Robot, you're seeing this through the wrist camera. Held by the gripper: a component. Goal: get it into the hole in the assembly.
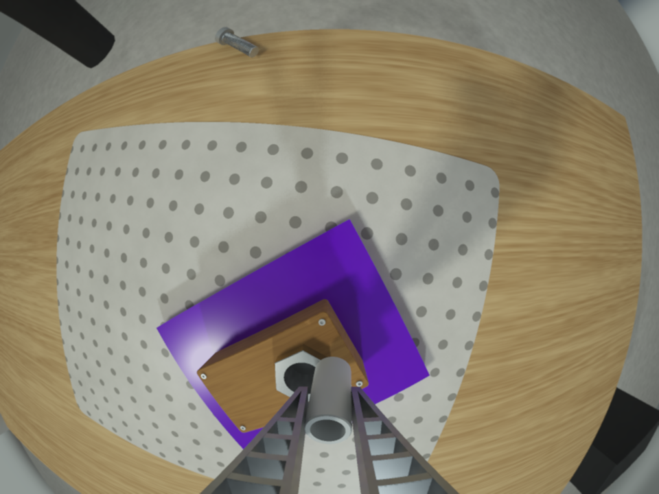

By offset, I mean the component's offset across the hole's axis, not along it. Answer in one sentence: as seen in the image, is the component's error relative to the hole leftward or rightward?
Its error is rightward.
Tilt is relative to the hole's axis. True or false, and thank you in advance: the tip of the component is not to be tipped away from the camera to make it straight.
False
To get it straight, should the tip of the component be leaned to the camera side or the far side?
Lean it 7° to the far side.
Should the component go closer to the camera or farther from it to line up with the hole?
Farther
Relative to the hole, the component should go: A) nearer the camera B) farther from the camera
B
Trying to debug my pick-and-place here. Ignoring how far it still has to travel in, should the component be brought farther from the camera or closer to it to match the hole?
Farther
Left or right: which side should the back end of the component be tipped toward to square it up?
Right
